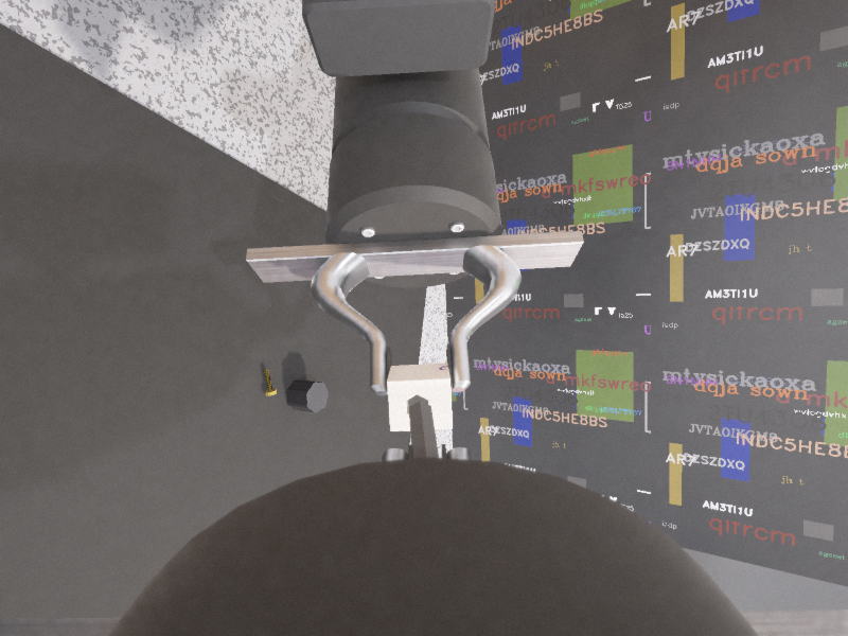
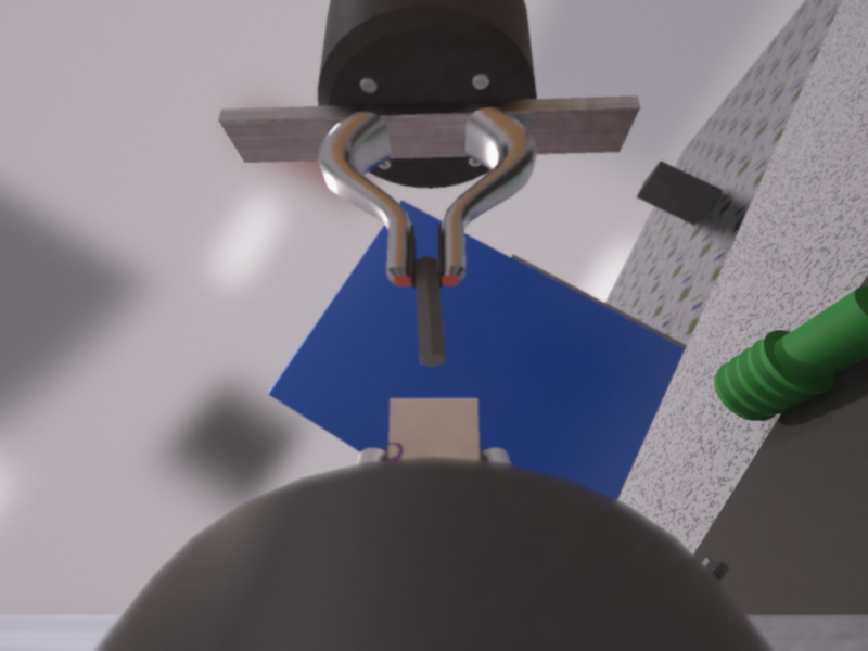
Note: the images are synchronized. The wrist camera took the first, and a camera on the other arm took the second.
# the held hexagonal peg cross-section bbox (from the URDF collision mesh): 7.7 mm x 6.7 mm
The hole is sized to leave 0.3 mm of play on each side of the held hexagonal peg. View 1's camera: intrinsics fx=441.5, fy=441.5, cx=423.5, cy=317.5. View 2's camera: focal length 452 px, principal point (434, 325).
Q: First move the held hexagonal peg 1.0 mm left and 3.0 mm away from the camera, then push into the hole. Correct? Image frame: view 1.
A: Not yet. Tilt the held hexagonal peg's rear end 4.7° left and 12.5° towards the camera, pivoting on its tip. Roll it 2.2° counterclockwise, as seen from its rear end. Then make that move, and guide it straight in.
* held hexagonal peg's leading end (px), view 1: (420, 411)
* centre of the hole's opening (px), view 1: (417, 406)
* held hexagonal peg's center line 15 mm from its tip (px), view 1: (423, 442)
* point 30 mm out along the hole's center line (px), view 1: (415, 448)
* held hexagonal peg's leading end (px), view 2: (432, 360)
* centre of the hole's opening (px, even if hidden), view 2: (437, 405)
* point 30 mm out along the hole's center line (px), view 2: (437, 299)
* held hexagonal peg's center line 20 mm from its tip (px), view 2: (428, 299)
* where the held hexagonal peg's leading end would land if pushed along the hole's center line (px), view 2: (432, 403)
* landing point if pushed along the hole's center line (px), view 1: (420, 398)
